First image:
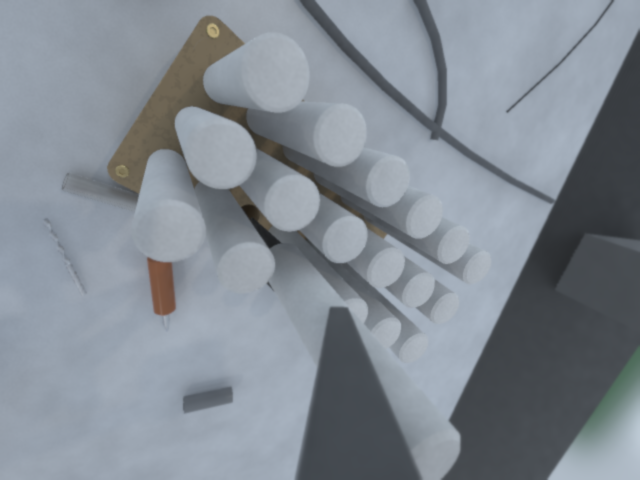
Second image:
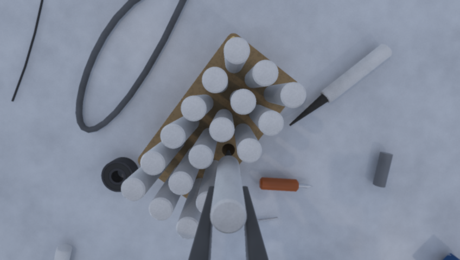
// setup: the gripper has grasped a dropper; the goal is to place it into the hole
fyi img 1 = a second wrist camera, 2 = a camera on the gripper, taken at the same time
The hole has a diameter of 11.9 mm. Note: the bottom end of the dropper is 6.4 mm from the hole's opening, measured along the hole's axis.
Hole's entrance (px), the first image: [248, 215]
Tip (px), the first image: [252, 219]
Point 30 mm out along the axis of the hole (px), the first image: [264, 238]
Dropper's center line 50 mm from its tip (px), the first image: [285, 266]
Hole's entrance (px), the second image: [228, 149]
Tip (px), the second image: [228, 151]
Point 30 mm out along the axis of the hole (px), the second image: [228, 158]
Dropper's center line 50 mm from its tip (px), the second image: [228, 167]
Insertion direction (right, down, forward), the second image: [0.00, -0.13, 0.99]
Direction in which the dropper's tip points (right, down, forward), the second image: [0.00, -0.13, 0.99]
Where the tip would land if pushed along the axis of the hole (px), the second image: [228, 149]
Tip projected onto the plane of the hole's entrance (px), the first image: [249, 215]
